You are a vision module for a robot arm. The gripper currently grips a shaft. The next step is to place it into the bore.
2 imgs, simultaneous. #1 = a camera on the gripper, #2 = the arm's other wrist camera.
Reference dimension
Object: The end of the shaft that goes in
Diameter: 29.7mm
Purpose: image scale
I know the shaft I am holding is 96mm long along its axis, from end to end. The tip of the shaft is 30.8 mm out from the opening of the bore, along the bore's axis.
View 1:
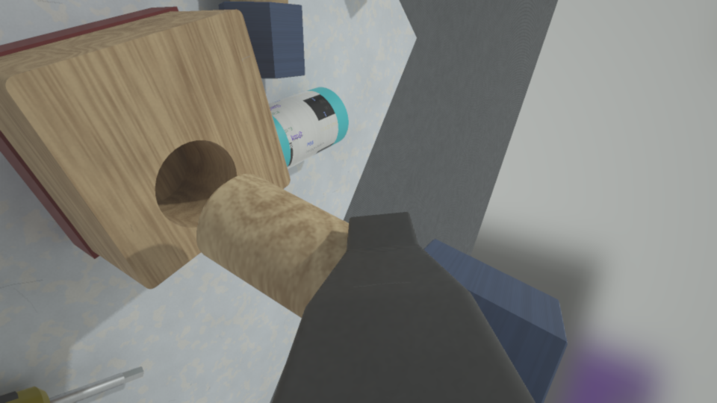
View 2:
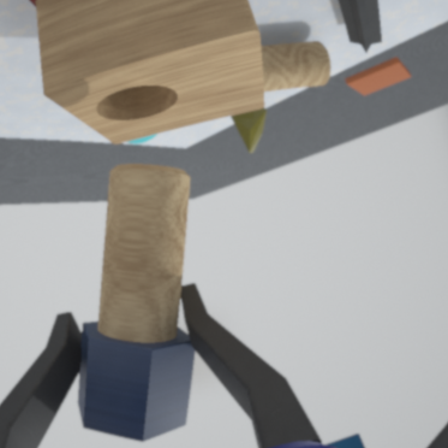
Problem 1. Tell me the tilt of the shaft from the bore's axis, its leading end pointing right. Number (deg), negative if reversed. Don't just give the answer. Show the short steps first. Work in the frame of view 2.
Leading end at [150, 169]
50 mm back along its center line: [139, 304]
If it were straight, that would be at [173, 304]
The difference has a component of 33.8 px left
At about 2.75 px/mm, that's 33.8 / 2.75 = 12.3 mm
Its rear end leans asin(12.3 / 50) = 14° that way, so its leading end points right
Answer: +14
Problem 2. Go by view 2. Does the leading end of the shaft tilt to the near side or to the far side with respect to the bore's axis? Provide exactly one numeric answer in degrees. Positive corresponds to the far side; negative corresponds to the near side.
-6
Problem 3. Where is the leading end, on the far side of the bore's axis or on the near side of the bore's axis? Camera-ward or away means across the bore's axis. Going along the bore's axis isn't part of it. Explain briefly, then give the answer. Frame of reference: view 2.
View 2: leading end at [150, 169], bore at [137, 104]
View 1: leading end at [230, 213], bore at [200, 184]
Let g be the gap along the axis, d the offset away from view 2's camera, and s the offset to the right in view 2
s ≈ 0.6 mm
In view 2 it looks 24.6 mm out along the axis: 0.92 g + 0.39 d = 24.6
In view 1 it looks 5.4 mm across the axis (down is positive): -0.6 d - 0.8 s = 5.4
Solving: g = 30.9 mm, d = -9.8 mm
Answer: Near side
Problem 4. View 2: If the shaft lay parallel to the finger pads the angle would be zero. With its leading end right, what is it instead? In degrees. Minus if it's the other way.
+19
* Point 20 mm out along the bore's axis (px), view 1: [233, 197]
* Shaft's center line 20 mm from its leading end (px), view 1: [278, 241]
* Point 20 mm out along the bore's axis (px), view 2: [145, 149]
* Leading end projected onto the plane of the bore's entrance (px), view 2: [136, 94]
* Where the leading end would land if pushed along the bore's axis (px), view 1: [175, 191]
